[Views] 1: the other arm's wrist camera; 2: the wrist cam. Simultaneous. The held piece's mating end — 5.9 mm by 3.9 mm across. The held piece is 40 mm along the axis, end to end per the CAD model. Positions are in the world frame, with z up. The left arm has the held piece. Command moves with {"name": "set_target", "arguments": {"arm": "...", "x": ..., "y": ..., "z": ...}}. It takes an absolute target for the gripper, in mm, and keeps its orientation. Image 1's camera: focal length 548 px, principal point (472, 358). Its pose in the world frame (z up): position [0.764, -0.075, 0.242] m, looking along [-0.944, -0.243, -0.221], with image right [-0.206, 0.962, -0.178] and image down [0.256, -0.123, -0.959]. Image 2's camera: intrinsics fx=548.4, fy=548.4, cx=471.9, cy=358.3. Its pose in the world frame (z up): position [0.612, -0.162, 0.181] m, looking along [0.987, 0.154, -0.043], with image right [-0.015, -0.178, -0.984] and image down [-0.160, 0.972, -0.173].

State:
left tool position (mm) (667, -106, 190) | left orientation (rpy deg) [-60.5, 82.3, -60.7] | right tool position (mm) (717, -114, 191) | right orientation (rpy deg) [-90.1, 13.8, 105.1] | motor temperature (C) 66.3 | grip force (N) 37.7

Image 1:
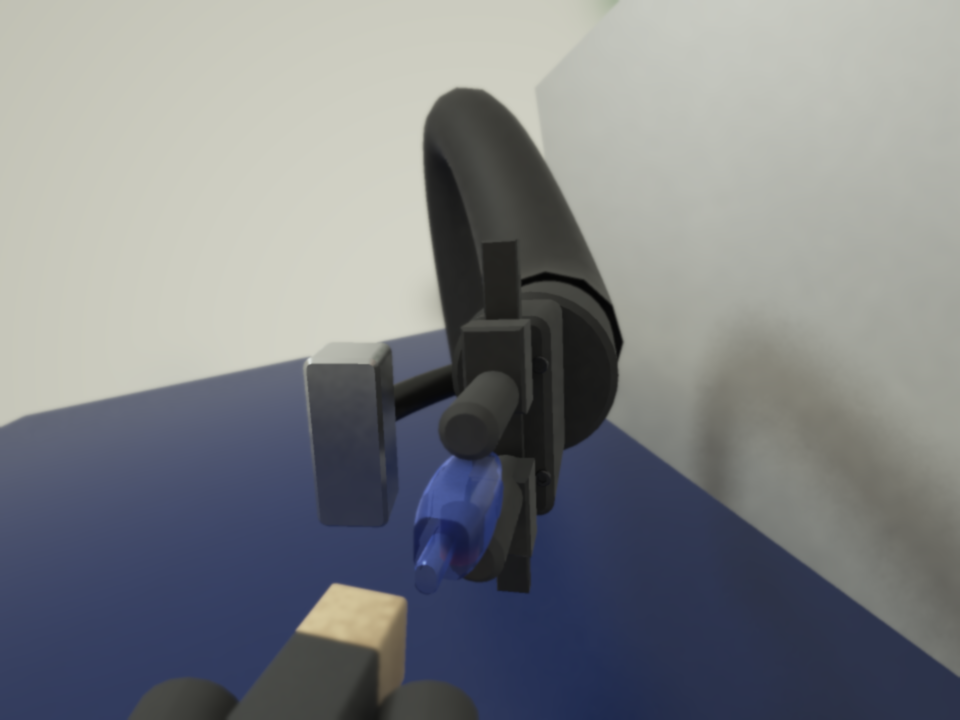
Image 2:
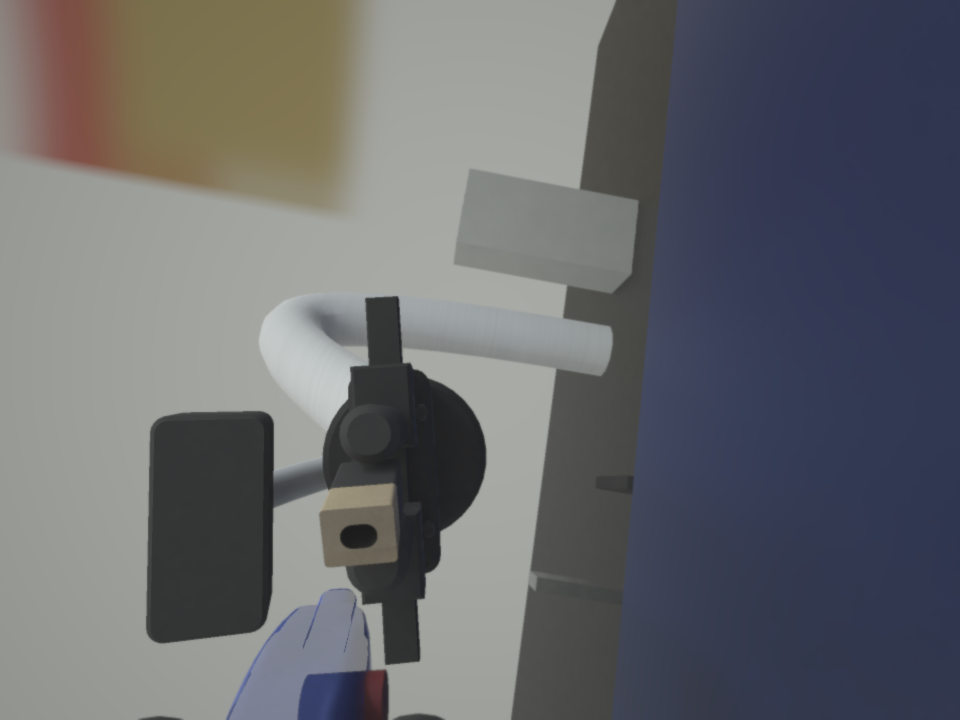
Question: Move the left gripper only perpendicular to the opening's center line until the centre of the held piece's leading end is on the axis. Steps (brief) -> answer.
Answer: Now at (667, -106, 190)
Move by (0, -5, -1)
x: 667 + 0 = 667
y: -106 - 5 = -111
z: 190 - 1 = 189
Answer: {"name": "set_target", "arguments": {"arm": "left", "x": 667, "y": -111, "z": 189}}
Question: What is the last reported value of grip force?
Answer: 37.7 N
